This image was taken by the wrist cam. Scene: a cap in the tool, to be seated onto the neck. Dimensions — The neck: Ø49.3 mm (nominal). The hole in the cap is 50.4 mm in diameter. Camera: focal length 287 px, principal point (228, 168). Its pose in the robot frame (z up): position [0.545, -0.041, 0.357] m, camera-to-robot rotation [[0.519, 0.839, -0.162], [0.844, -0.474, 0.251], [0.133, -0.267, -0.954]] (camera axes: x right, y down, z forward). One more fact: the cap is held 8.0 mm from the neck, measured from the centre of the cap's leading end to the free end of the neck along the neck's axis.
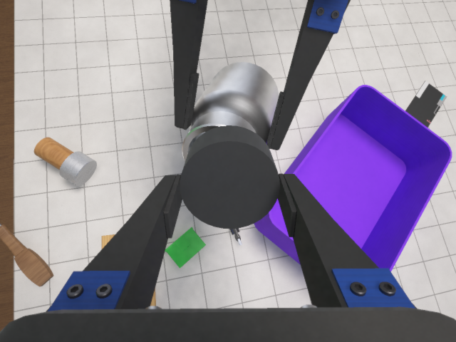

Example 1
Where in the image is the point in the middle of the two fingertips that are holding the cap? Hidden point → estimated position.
(229, 185)
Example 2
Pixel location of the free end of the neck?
(218, 158)
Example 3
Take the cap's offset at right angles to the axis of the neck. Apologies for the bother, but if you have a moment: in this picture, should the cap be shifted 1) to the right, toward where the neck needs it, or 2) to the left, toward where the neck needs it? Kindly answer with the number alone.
2
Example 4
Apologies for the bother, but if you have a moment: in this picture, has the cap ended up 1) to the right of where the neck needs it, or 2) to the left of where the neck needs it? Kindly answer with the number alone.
1
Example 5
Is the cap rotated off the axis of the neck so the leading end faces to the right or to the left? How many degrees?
left, 8°
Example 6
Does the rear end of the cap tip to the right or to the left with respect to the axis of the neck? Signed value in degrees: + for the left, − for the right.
-8
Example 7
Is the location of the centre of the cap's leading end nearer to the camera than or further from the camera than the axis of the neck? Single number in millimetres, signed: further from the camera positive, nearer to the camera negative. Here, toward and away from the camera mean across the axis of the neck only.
-3.3
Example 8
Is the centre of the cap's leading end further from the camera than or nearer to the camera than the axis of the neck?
nearer
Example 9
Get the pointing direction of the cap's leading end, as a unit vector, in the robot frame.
[-0.51, 0.43, -0.75]
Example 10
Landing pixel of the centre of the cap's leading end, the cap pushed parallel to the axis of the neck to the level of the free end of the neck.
(232, 159)
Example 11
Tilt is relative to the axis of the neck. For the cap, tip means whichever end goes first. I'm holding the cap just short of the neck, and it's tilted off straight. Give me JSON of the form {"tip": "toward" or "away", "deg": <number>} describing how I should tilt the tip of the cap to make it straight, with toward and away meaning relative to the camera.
{"tip": "toward", "deg": 16}
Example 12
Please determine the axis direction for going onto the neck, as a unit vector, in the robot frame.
[-0.52, 0.66, -0.55]
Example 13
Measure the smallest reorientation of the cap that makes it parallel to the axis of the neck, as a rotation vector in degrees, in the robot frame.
[15, 6, -7]
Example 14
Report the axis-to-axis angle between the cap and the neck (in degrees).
17°
